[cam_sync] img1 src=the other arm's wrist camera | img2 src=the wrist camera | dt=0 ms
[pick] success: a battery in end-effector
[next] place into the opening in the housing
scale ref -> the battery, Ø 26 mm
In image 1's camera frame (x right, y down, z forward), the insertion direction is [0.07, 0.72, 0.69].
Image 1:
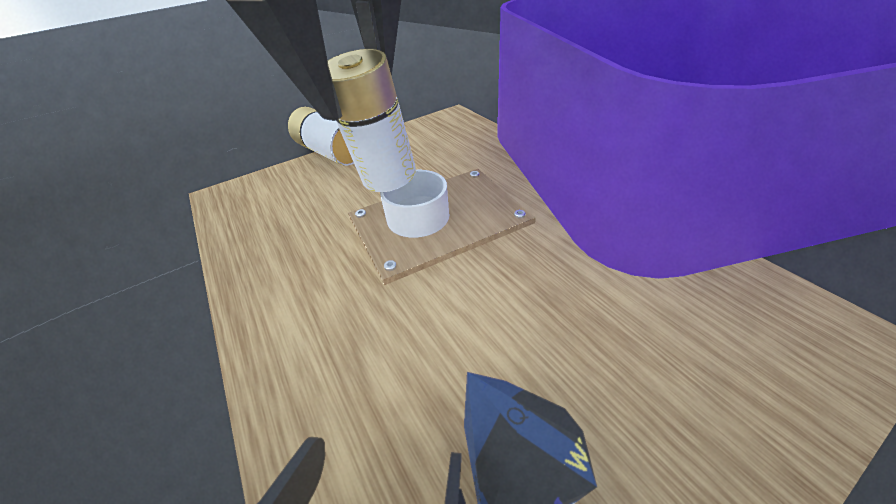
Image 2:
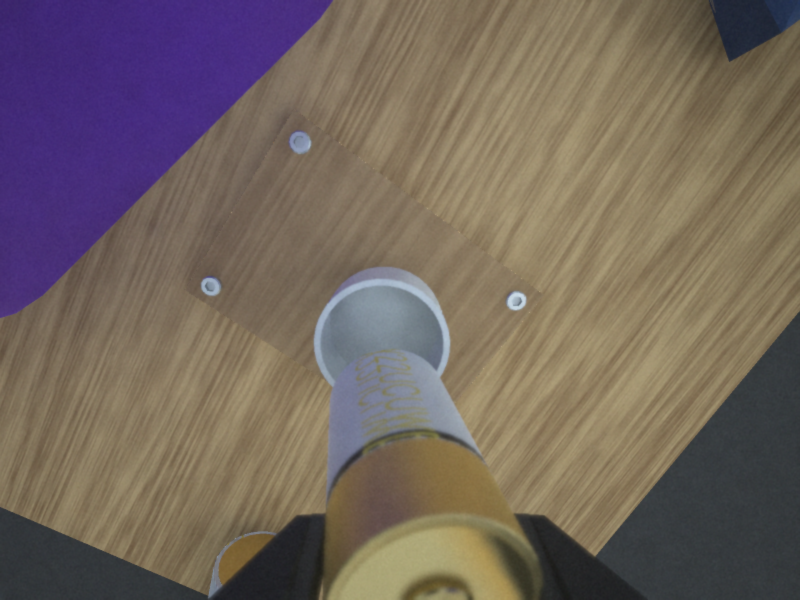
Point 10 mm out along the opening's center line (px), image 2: (380, 361)
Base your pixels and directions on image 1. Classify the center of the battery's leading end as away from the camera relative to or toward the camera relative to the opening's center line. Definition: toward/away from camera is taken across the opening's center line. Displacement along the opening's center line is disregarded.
Away
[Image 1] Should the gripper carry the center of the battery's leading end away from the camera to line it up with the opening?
No
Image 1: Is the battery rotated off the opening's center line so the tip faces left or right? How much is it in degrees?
Right, 6 deg
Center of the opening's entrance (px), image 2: (382, 345)
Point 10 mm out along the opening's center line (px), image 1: (410, 168)
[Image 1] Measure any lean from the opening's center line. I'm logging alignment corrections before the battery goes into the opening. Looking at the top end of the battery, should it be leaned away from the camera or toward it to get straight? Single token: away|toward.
away
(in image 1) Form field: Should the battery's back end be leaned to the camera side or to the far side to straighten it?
The back end should be leaned 5° to the far side.
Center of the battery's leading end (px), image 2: (387, 402)
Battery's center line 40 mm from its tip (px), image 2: (420, 542)
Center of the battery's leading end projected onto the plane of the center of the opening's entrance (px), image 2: (388, 391)
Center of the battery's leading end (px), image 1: (389, 174)
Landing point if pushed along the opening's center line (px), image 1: (391, 183)
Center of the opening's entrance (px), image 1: (413, 187)
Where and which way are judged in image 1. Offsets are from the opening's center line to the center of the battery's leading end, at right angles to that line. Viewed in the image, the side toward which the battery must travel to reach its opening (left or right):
Right
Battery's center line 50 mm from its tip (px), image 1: (350, 63)
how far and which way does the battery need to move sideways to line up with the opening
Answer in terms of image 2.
2.3 mm left
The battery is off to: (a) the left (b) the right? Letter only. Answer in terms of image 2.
b
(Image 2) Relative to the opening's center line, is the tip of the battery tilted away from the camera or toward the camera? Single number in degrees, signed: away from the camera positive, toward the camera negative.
-1
